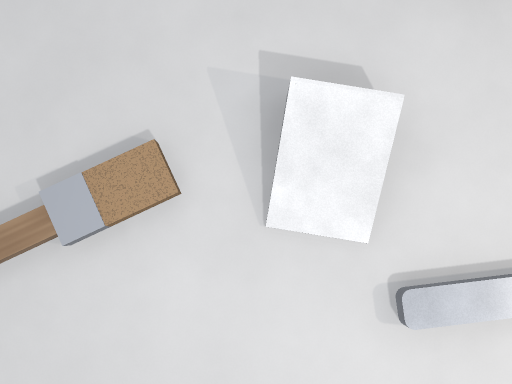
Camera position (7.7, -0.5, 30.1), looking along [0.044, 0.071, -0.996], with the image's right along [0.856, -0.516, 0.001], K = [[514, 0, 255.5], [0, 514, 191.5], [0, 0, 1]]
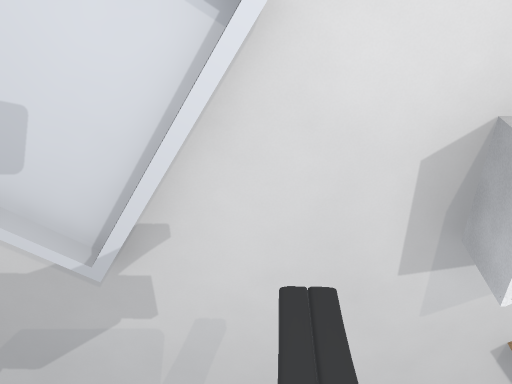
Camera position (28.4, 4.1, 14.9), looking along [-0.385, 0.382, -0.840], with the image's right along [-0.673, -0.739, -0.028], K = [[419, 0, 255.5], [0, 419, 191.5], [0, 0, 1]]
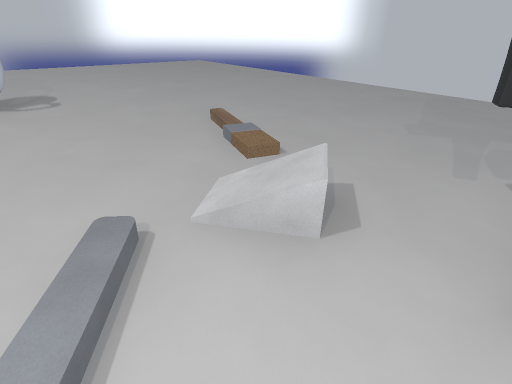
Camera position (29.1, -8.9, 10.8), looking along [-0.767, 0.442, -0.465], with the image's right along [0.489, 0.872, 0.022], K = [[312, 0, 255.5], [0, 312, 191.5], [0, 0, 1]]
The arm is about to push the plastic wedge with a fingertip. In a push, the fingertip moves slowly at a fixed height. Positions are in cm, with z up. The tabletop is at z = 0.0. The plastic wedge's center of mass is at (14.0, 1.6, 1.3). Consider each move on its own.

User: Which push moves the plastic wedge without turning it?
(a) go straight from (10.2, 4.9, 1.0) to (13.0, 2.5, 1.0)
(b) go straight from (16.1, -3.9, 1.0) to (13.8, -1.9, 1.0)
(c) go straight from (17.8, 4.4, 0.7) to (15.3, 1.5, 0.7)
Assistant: (a)
